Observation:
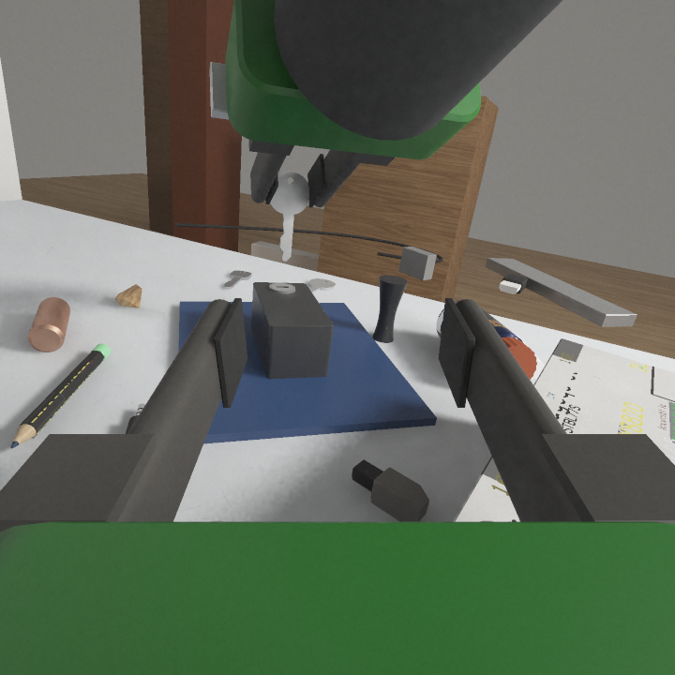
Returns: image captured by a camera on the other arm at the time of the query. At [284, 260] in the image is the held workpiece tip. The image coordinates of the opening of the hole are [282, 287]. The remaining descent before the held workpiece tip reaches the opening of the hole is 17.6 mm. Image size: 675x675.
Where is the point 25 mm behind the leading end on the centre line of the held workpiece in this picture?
[287, 221]
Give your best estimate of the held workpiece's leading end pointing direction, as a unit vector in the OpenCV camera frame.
[-0.11, 0.93, 0.35]
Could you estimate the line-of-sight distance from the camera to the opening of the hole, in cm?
31.3 cm
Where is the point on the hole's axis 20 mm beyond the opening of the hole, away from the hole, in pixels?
[284, 257]
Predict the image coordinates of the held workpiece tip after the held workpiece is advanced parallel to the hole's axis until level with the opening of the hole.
[282, 286]
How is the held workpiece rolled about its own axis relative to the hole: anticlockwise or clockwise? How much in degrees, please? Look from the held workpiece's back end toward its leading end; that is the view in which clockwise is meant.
Hard to tell from this view: somewhere between 20 degrees clockwise and 19 degrees anticlockwise. I'd look again from closer, or from another side.
